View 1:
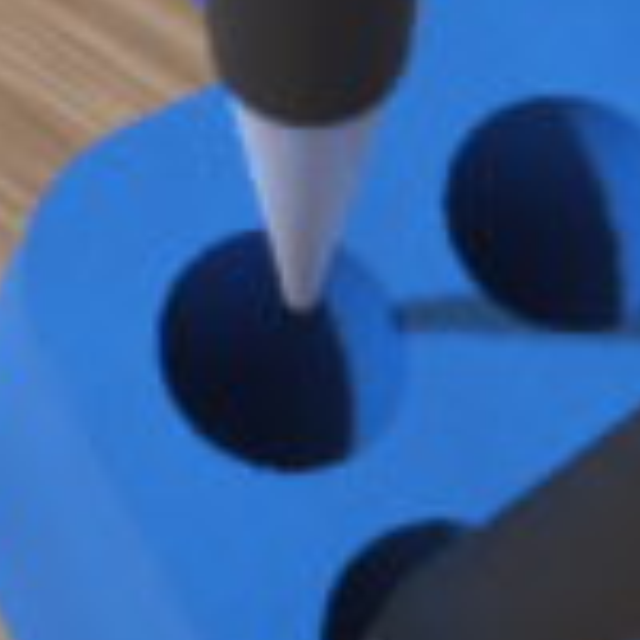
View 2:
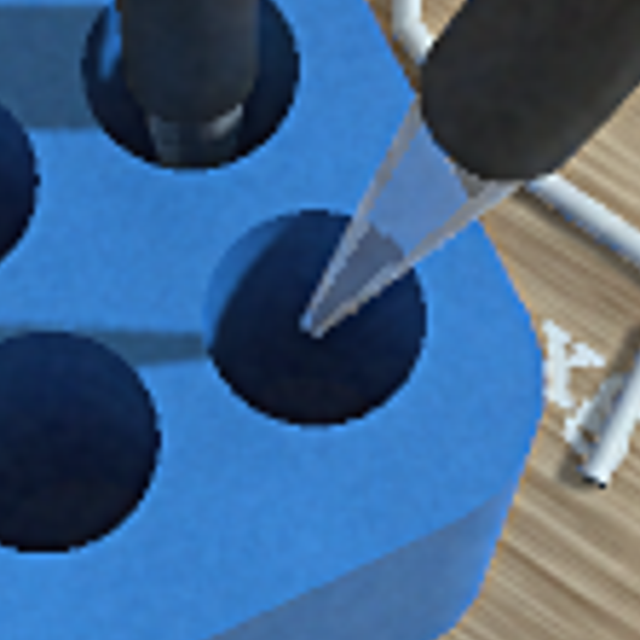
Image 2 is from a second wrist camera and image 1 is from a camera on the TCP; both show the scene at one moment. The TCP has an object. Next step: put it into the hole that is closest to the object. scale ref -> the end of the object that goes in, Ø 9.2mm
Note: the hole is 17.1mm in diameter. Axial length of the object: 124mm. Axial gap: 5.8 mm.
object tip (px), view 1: [301, 296]
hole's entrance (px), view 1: [282, 348]
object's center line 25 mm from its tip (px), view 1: [304, 180]
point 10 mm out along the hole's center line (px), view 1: [316, 310]
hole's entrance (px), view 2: [314, 317]
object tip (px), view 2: [314, 322]
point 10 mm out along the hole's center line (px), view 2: [317, 278]
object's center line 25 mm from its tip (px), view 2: [398, 223]
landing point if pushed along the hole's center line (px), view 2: [313, 344]
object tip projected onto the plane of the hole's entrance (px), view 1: [282, 318]
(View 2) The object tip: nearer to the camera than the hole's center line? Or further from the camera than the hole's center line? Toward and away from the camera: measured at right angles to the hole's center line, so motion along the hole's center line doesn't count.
nearer
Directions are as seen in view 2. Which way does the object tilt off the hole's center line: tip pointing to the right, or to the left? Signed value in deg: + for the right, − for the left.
-12
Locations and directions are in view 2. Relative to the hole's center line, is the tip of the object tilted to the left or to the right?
left
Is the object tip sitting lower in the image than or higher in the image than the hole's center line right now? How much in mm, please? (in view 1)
2.1 mm higher
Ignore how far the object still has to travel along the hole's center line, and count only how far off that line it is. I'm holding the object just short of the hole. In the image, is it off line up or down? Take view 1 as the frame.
up
